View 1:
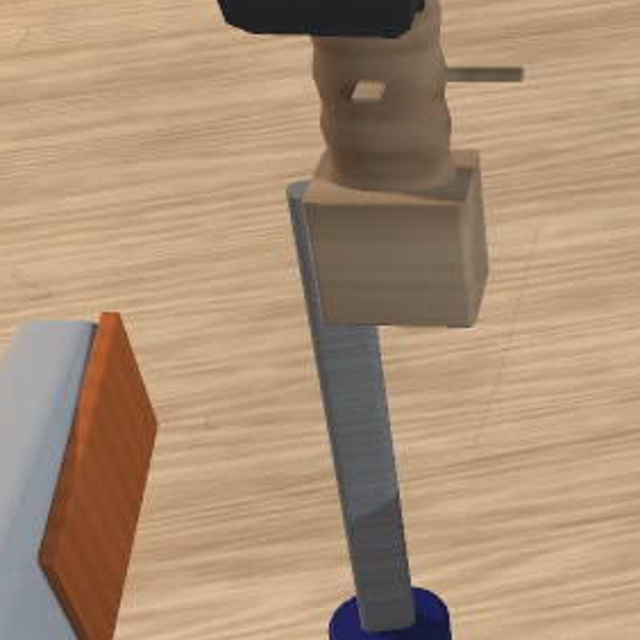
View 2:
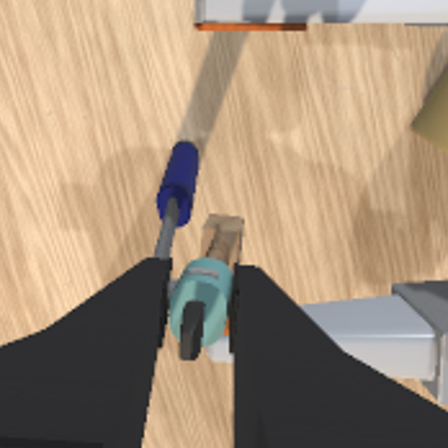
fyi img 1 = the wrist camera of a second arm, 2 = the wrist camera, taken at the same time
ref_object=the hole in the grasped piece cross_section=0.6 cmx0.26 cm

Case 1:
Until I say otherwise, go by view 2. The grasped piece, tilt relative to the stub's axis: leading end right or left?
Right
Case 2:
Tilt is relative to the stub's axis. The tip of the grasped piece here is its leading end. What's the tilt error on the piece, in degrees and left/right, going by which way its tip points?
6° right
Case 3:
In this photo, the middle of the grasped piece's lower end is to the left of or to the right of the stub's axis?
Right
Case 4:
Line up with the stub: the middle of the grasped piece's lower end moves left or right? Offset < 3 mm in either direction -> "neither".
Left
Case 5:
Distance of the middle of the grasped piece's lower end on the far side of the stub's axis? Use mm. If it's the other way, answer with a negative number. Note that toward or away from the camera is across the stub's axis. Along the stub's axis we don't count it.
-9.6
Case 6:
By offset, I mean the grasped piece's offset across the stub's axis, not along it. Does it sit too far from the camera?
No.
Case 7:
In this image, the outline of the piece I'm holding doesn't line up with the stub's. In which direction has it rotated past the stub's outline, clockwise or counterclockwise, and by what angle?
Clockwise, 15°.
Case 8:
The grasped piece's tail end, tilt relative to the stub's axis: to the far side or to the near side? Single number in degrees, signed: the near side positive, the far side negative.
-2
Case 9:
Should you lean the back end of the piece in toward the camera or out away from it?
toward
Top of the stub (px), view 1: x=322, y=186
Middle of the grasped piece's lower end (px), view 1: x=407, y=298
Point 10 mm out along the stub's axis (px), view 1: x=304, y=74
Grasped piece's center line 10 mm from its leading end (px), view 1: x=391, y=171
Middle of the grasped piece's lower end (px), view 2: x=224, y=239
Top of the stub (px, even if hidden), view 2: x=157, y=274
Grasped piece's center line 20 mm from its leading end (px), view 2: x=211, y=275
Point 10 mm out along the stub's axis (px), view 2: x=153, y=292
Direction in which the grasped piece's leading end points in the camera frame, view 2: [0.07, -0.32, 0.95]
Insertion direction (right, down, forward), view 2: [-0.04, -0.29, 0.96]
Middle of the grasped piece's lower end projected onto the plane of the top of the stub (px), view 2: x=224, y=238
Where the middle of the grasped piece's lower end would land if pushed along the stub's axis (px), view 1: x=408, y=305
